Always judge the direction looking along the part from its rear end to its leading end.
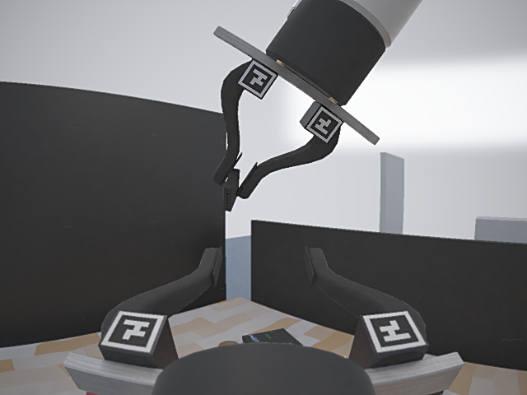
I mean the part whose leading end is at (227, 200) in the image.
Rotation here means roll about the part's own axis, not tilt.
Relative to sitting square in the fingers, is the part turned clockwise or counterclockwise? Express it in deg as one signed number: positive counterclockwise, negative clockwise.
-25.6

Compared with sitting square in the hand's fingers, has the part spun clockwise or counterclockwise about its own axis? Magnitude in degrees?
clockwise, 25.6°
